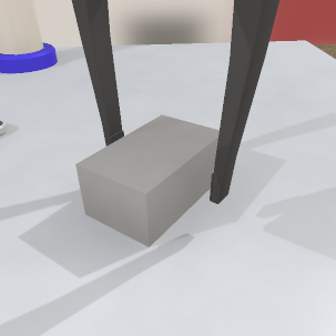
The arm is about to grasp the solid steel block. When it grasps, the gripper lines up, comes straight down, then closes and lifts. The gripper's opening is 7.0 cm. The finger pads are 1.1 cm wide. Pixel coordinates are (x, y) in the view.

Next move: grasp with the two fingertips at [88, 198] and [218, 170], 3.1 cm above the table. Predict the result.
It slips out as the fingers close.
